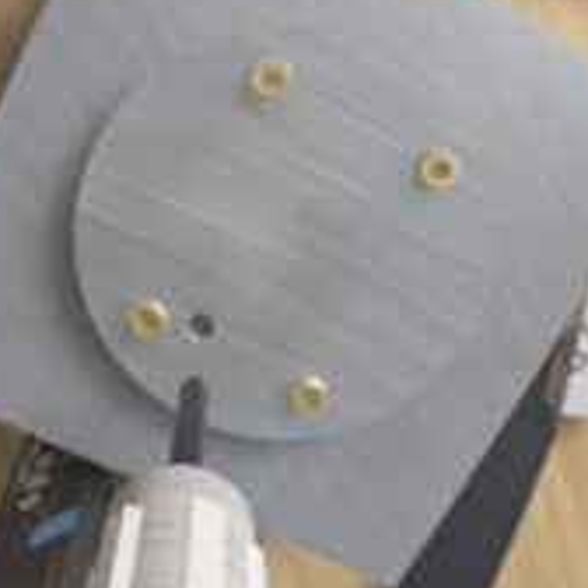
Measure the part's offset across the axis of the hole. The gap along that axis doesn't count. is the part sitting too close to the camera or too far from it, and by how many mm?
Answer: too far from the camera, 1.4 mm

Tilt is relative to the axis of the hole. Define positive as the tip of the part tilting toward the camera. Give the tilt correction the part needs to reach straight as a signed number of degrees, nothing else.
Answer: -2

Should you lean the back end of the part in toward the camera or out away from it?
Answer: toward

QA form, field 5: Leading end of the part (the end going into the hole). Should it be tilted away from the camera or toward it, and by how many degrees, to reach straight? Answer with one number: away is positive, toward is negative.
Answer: 2°
